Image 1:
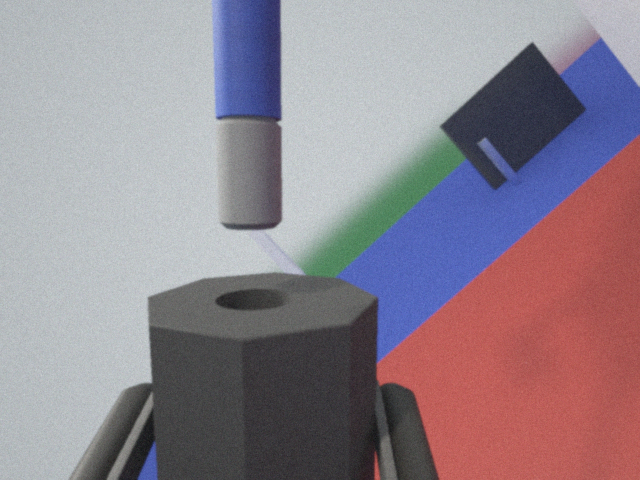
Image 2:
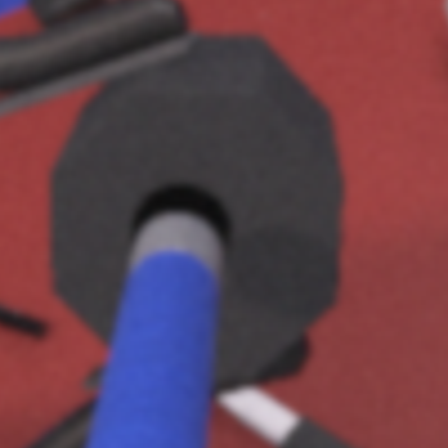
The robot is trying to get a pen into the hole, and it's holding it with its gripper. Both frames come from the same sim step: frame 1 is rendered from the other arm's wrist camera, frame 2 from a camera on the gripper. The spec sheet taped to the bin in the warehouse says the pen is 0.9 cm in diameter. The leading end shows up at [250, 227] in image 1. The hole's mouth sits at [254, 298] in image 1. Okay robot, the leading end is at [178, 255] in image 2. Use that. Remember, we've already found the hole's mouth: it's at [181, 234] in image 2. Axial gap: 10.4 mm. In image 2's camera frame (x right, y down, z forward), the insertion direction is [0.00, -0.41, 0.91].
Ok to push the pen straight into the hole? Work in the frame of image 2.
Yes. It's lined up and straight, so guide it straight in.

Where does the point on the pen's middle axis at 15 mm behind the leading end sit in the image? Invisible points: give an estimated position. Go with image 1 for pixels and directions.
[249, 118]

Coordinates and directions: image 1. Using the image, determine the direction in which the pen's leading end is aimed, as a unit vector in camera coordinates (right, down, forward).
[-0.01, 0.99, 0.14]

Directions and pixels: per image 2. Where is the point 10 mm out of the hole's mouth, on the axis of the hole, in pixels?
[178, 257]

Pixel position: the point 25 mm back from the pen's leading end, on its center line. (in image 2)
[167, 326]

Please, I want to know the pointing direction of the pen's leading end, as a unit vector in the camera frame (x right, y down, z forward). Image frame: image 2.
[0.00, -0.41, 0.91]

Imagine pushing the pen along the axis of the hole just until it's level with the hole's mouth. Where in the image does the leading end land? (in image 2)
[182, 231]

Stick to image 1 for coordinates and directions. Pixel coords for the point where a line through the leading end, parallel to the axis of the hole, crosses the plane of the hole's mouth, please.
[252, 298]
